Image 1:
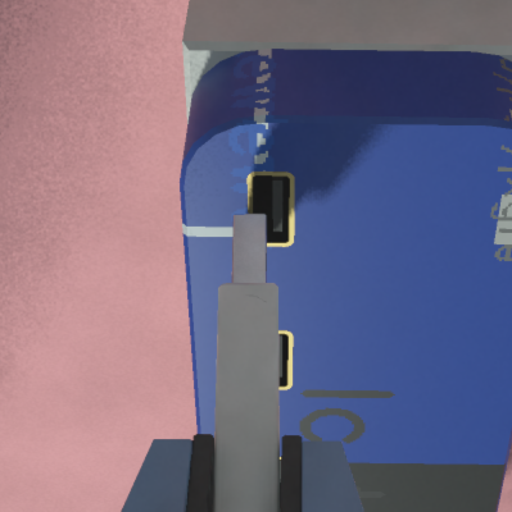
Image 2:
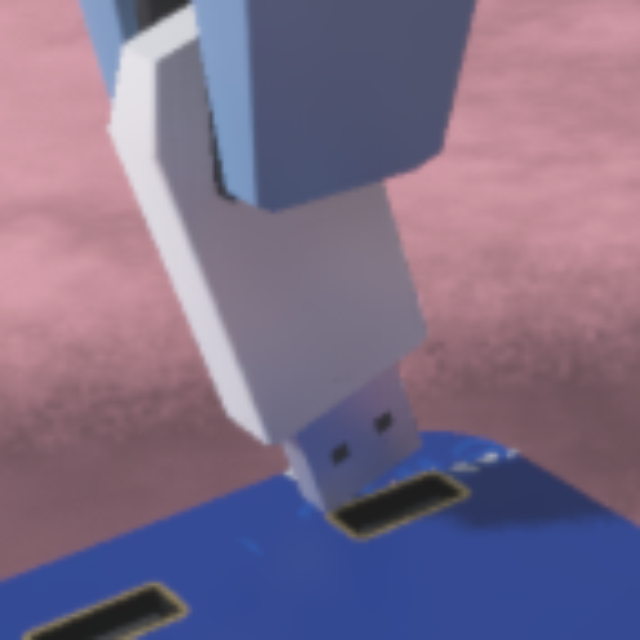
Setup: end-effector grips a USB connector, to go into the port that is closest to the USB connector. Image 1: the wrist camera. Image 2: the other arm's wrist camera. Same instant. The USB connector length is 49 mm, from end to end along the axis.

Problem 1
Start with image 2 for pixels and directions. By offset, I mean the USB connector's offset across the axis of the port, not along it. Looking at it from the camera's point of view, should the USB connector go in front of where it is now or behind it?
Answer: front

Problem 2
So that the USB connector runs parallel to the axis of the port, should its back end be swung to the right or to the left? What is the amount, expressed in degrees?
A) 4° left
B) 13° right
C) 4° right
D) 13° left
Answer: B

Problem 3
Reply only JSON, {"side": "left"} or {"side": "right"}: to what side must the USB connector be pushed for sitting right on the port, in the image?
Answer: {"side": "right"}

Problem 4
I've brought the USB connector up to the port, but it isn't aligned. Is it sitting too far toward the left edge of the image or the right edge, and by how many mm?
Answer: The left edge, 3.3 mm

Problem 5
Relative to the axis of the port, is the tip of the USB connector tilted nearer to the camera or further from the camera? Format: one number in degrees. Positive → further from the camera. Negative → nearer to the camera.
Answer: 12

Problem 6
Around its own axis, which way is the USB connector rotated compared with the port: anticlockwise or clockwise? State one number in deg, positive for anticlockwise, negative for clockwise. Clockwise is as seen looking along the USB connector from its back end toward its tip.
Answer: 0
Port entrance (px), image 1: (271, 209)
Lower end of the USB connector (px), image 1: (250, 235)
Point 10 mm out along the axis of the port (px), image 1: (269, 259)
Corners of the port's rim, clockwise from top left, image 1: (252, 175), (289, 175), (289, 243), (253, 242)
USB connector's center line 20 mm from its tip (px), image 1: (249, 369)
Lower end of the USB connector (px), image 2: (363, 471)
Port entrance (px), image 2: (398, 504)
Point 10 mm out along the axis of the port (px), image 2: (395, 413)
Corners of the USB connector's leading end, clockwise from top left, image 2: (301, 496), (396, 427), (424, 446), (328, 517)
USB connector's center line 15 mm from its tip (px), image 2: (321, 353)
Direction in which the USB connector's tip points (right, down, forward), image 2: [0.25, 0.69, 0.67]
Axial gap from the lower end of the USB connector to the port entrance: 3.1 mm
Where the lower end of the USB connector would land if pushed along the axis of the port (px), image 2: (364, 499)
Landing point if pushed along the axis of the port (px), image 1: (251, 220)
